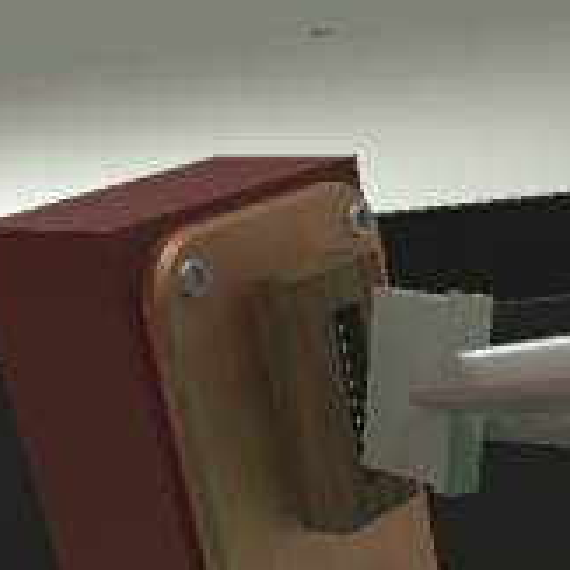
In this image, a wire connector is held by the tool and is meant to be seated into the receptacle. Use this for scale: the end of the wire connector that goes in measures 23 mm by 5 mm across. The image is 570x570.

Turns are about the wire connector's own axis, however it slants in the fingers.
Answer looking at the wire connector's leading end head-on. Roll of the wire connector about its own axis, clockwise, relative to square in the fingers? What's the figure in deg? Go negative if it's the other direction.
18
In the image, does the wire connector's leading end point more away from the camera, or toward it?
Away
